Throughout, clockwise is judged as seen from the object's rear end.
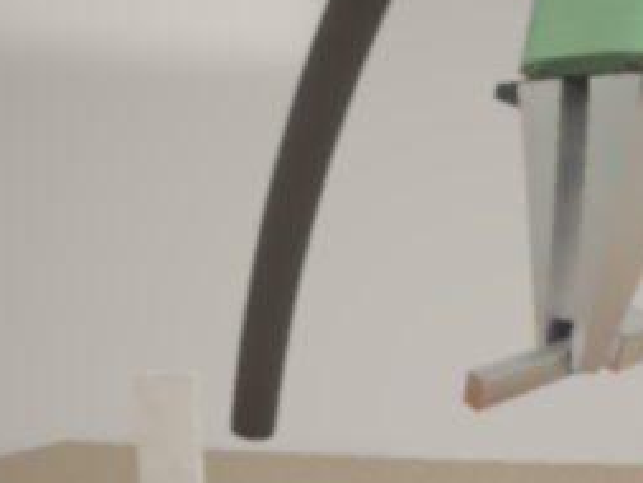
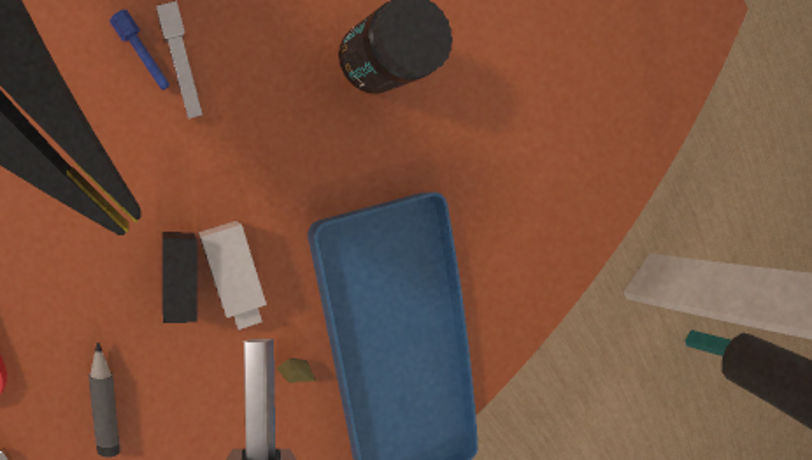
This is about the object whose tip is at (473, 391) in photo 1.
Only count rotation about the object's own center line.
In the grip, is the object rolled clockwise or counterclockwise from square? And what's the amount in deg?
Counterclockwise, 16 degrees
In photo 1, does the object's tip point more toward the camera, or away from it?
Toward
